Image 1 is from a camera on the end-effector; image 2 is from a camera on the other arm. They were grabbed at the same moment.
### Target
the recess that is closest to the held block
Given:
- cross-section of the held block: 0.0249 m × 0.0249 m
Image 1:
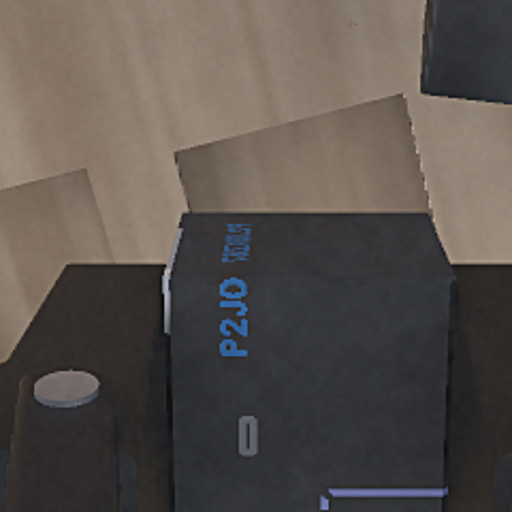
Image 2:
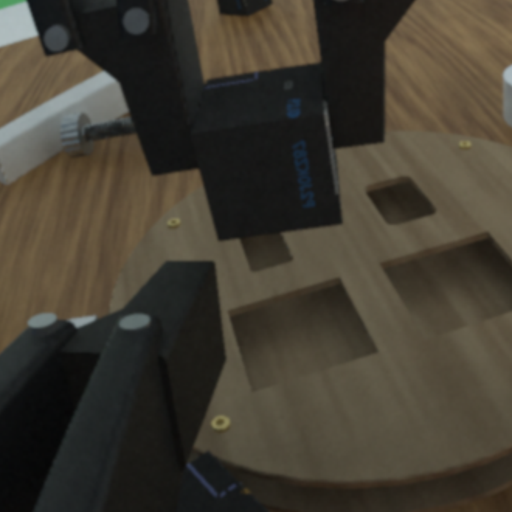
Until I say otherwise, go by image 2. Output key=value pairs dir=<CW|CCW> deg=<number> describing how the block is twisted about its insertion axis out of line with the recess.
dir=CW deg=14.5
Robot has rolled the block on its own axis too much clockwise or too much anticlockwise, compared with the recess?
clockwise
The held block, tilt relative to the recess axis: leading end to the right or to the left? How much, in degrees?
0.0°
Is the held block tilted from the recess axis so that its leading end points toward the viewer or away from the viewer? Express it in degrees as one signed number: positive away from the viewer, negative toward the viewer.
0.0
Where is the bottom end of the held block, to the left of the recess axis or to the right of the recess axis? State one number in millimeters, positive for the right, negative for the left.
+2.2
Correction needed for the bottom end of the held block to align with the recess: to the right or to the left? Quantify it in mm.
2.2 mm left
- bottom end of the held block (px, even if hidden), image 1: (304, 327)
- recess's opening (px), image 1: (316, 235)
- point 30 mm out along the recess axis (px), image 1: (323, 302)
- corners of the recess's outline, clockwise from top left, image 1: (172, 152), (404, 92), (455, 315), (234, 369)
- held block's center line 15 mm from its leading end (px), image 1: (306, 376)
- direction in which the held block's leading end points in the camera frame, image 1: [0.00, -0.30, 0.95]
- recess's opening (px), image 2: (298, 330)
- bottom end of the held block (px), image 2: (281, 200)
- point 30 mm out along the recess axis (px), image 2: (276, 228)
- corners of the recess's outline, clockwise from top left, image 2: (227, 310), (339, 276), (379, 352), (251, 392)
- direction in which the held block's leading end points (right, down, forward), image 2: [0.08, 0.77, 0.64]
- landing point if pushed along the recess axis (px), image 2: (307, 327)
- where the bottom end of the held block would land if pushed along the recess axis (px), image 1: (300, 241)
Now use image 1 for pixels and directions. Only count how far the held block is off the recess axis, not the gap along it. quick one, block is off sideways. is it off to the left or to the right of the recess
to the left
